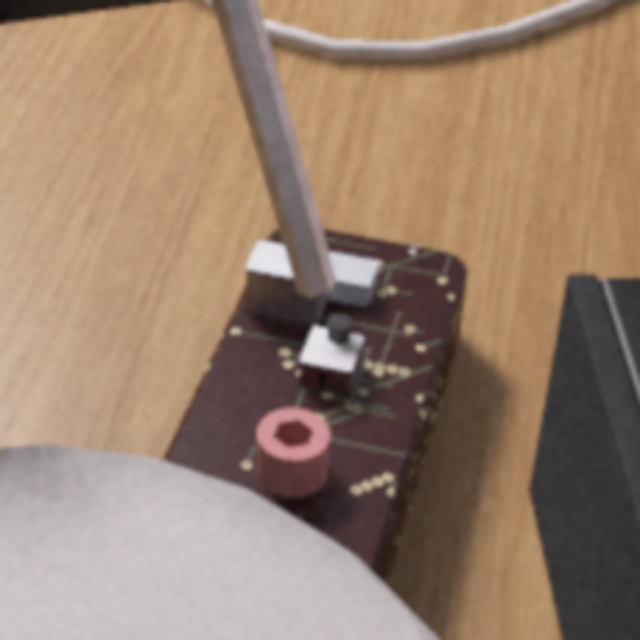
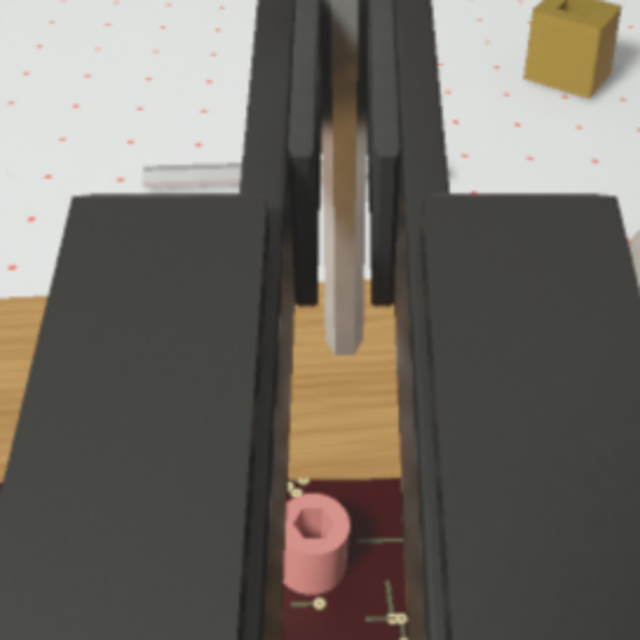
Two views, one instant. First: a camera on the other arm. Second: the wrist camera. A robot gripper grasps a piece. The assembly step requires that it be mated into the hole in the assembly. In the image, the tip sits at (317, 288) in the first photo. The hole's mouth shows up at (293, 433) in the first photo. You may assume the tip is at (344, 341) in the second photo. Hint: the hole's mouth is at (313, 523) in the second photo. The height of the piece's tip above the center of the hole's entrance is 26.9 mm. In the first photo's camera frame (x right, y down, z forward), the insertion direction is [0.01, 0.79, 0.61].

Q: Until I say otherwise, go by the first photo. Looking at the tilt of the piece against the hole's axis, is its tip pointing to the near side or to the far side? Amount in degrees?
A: near side, 10°
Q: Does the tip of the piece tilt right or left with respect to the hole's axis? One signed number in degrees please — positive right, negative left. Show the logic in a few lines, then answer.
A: Tip at (317, 288)
30 mm back along its center line: (250, 55)
If it were straight, that would be at (328, 68)
The difference has a component of 79.0 px left
At about 9.28 px/mm, that's 79.0 / 9.28 = 8.5 mm
Its top leans asin(8.5 / 30) = 16° that way, so its tip points right
So: 16
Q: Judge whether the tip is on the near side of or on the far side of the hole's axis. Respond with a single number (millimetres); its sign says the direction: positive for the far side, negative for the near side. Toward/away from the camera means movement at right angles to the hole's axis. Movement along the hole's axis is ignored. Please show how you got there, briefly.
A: The first photo: tip at (317, 288), hole at (293, 433)
The second photo: tip at (344, 341), hole at (313, 523)
Let g be the gap along the axis, d the offset away from the first photo's camera, and s the offset to the right in the first photo
s ≈ 2.1 mm
In the first photo it looks 17.1 mm out along the axis: 0.71 g + 0.7 d - 0.01 s = 17.1
In the second photo it looks 2.1 mm across the axis (right is positive): -0.94 d - 0.34 s = 2.1
Solving: g = 27.1 mm, d = -3.0 mm
So: -3.0
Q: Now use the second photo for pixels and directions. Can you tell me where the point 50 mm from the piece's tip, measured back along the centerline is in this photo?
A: (344, 58)
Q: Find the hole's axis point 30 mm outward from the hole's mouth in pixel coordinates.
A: (328, 336)
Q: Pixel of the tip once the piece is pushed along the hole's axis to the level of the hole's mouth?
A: (330, 505)
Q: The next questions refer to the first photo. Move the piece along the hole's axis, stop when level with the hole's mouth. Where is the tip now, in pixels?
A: (309, 451)
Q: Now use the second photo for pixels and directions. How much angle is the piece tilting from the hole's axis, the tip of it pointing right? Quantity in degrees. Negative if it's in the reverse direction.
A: 3
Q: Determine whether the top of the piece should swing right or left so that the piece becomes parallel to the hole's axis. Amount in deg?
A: right, 3°
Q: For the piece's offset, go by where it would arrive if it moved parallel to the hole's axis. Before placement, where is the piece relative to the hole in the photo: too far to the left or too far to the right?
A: It's too far to the right.
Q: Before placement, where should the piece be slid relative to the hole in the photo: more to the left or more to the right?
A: It should be slid more to the left.
